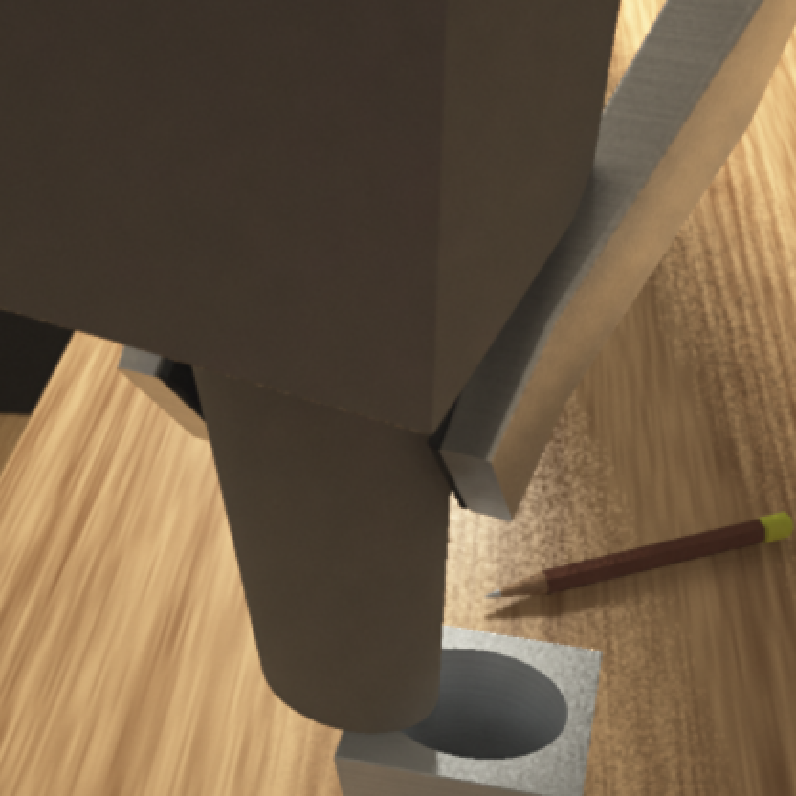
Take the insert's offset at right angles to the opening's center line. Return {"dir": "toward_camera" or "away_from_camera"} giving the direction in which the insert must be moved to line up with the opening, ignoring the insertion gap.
{"dir": "toward_camera"}
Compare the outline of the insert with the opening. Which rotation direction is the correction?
Counterclockwise
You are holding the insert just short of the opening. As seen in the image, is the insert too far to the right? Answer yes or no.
No
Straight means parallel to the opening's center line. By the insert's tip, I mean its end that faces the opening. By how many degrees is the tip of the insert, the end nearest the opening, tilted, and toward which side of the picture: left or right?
3° to the left
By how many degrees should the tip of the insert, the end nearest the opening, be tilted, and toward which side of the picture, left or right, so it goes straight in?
3° to the right
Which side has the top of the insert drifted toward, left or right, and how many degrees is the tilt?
Right, 3°
